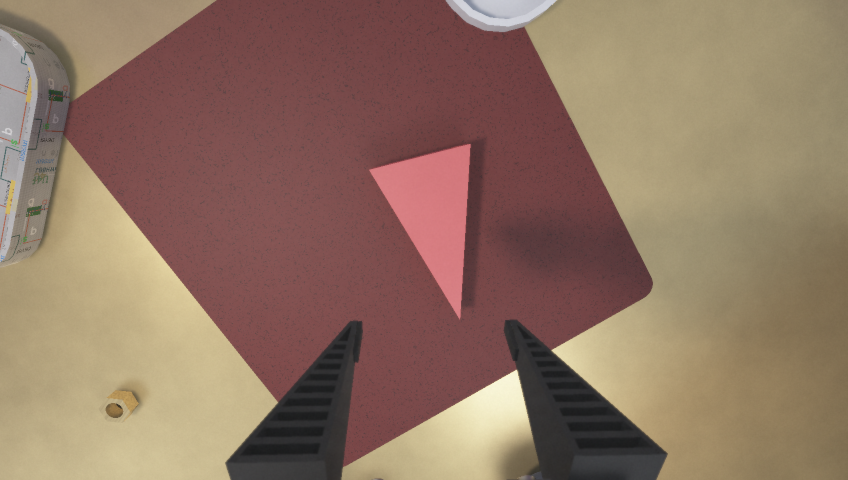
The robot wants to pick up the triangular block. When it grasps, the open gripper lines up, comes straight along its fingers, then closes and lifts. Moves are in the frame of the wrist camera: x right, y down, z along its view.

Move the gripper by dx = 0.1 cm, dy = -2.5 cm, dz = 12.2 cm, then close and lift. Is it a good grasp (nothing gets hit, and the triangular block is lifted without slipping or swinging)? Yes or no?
Yes

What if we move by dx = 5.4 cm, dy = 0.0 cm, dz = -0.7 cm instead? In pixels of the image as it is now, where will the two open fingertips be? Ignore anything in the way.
[504, 329] and [649, 328]

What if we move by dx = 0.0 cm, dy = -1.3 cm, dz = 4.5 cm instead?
[375, 282] and [486, 281]

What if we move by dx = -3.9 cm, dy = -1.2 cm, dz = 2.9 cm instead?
[286, 287] and [408, 287]

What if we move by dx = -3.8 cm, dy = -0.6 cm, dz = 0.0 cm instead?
[266, 310] and [409, 309]
